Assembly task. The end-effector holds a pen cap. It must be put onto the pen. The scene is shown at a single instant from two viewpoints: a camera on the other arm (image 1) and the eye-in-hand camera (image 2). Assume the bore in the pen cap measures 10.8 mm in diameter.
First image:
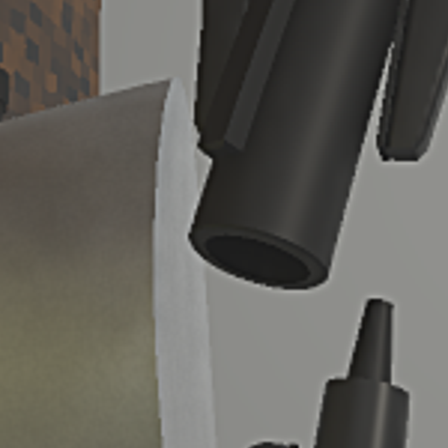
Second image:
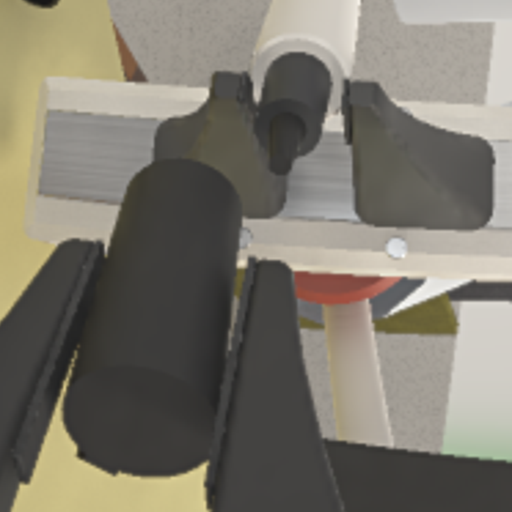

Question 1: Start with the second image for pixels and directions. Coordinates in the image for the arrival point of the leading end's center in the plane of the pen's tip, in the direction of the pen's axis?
(184,206)
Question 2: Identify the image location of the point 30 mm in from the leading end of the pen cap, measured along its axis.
(149,374)
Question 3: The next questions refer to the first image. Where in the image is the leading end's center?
(257,260)
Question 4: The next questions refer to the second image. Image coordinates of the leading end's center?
(183,208)
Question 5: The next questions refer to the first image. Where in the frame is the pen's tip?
(379,304)
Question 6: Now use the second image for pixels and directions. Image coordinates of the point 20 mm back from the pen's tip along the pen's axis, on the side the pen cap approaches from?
(258,263)
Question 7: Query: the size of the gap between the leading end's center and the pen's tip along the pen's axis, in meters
0.0007 m
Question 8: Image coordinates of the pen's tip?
(279,165)
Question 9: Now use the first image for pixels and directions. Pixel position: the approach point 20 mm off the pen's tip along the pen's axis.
(406,133)
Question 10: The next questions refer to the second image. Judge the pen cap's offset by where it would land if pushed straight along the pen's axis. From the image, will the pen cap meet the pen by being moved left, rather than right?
No
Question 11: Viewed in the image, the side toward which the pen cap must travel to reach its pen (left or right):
Right
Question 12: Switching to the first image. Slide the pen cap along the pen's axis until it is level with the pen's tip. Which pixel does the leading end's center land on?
(255,266)
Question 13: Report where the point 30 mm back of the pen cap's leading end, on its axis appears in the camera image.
(333,13)
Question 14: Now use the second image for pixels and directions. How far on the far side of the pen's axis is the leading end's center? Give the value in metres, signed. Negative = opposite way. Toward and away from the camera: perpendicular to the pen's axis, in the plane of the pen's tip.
0.0094
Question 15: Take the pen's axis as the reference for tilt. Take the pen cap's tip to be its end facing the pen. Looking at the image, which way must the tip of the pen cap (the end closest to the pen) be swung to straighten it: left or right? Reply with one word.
right
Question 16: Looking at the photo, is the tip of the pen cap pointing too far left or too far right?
It's pointing too far left.
